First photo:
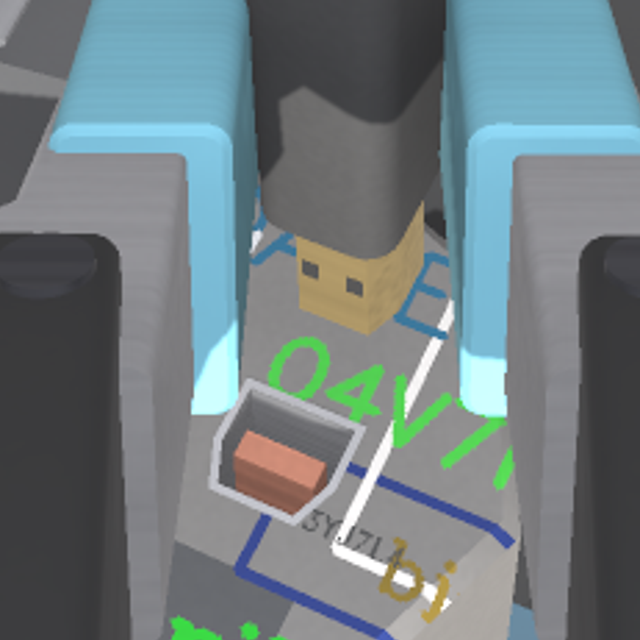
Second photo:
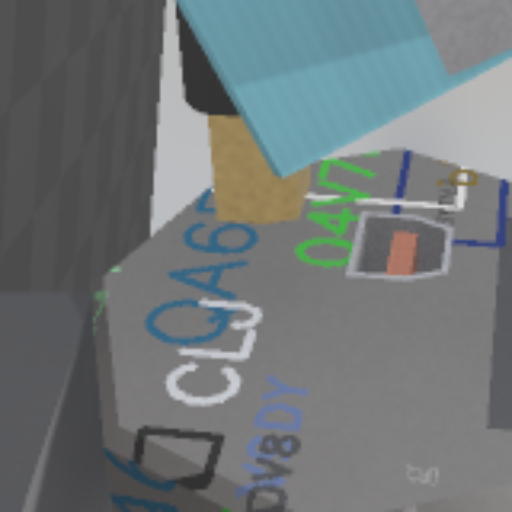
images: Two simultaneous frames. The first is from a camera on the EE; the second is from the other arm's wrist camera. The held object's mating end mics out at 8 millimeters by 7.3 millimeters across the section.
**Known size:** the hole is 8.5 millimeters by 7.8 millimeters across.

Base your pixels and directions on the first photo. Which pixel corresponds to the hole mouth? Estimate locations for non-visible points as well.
x=279, y=453
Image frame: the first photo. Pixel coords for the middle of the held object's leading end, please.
x=354, y=285
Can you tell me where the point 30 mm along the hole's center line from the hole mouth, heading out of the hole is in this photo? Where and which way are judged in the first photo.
x=267, y=198
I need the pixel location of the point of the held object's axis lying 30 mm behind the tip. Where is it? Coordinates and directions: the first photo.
x=348, y=10
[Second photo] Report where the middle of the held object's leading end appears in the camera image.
x=266, y=199
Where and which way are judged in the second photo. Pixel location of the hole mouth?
x=402, y=246
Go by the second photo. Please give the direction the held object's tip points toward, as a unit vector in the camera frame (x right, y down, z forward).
[0.02, 0.90, 0.43]
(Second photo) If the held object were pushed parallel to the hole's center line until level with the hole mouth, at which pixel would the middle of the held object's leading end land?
x=268, y=234
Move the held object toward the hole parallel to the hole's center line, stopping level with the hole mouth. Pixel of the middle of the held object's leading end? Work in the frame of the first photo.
x=354, y=316
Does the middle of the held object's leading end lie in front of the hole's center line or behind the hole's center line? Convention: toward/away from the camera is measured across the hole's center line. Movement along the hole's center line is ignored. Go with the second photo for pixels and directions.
Behind
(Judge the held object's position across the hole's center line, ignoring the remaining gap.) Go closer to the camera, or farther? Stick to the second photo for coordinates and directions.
Closer.
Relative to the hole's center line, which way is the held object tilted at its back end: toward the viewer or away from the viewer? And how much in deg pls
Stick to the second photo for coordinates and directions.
Toward, 1 deg
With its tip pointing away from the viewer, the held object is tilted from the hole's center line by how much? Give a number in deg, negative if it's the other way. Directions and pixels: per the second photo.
1
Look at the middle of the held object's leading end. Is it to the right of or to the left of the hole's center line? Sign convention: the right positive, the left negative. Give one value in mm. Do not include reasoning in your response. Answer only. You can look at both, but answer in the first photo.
5.8
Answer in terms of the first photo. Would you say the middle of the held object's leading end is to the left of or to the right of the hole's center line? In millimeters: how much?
Right, 5.8 mm
